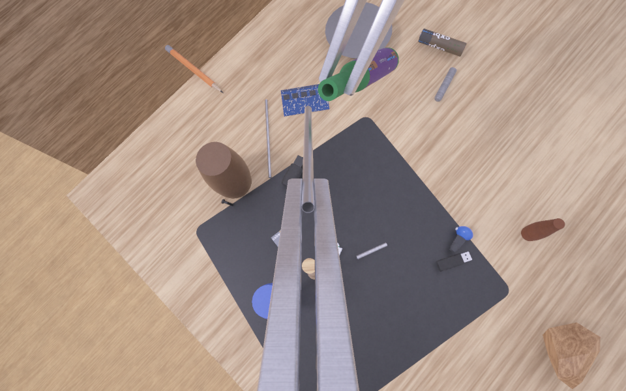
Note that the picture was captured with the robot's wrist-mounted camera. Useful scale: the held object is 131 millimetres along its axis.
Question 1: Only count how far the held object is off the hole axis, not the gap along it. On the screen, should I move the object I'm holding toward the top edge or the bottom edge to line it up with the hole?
top

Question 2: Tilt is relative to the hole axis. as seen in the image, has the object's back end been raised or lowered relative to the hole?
it's been lowered.

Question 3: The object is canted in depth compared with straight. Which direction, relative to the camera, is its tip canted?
Away from the camera

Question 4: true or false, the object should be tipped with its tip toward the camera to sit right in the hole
true

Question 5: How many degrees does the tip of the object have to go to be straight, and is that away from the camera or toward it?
24°, toward the camera

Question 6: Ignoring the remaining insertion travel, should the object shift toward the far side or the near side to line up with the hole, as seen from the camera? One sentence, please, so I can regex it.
It should shift toward the near side.
